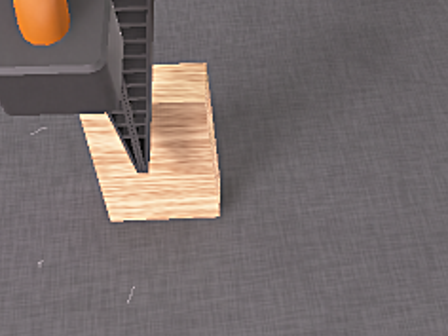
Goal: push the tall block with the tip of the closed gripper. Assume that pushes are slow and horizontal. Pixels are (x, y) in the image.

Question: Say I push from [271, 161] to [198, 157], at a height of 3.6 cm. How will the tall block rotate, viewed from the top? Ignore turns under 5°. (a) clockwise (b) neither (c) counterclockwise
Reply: b
